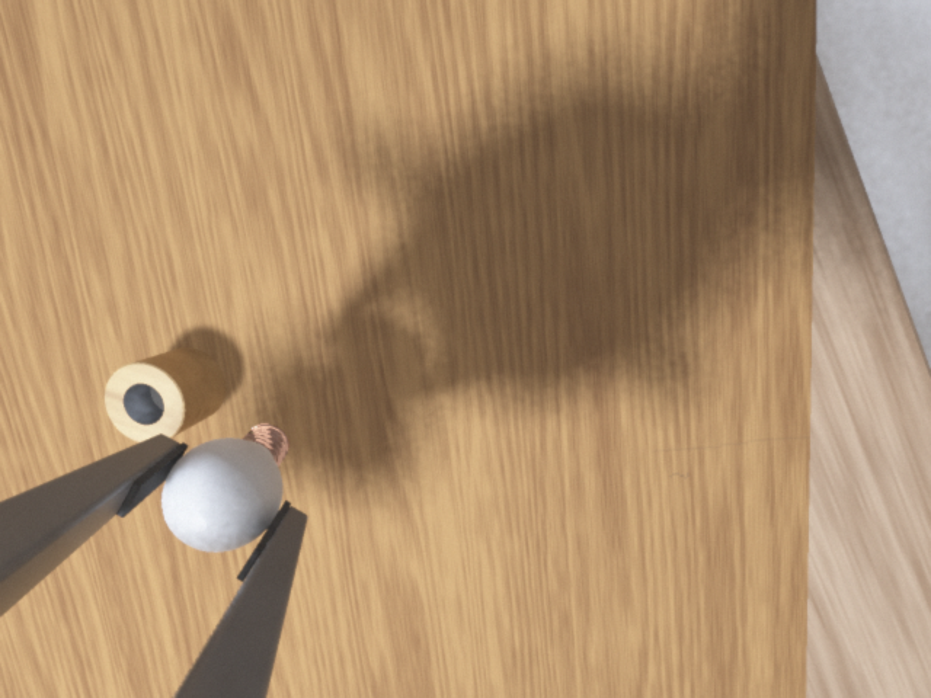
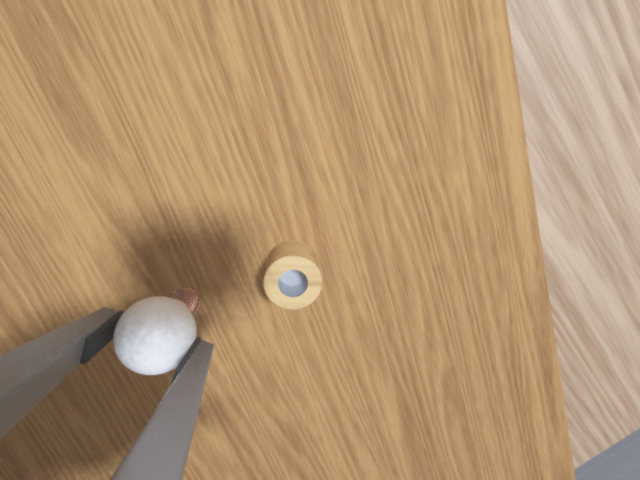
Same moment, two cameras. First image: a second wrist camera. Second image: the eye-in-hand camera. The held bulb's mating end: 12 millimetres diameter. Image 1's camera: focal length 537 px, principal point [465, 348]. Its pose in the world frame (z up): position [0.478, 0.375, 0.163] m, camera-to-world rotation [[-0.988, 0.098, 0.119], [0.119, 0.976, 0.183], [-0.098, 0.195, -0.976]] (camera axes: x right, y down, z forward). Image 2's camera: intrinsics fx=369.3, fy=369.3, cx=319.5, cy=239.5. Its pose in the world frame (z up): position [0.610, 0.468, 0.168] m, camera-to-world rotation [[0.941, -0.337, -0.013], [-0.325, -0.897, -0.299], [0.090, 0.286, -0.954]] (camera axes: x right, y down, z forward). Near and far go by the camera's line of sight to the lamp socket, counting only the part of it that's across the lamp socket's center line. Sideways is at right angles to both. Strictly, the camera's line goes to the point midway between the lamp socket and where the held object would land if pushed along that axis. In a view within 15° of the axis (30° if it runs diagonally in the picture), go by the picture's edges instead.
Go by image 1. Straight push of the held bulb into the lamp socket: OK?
Not yet. Swing the held bulb's back end 5 deg toward the top of the picture and 3 deg to the far side, pivoting on its leading end. Move the held bulb 26.7 mm toward the top of the picture and 32.6 mm to the far side. Then slide it straight in.
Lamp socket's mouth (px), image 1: [143, 404]
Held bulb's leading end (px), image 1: [268, 443]
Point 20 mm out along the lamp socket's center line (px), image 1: [90, 427]
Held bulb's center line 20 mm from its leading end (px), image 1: [237, 479]
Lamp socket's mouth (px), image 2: [293, 283]
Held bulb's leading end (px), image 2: [186, 300]
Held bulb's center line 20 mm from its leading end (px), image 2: [165, 324]
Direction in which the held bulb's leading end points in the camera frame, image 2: [0.01, -0.25, 0.97]
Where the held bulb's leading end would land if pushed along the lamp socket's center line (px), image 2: [191, 291]
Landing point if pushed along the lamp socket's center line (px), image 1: [282, 432]
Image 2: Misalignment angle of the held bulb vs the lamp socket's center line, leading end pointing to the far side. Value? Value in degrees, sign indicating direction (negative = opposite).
0
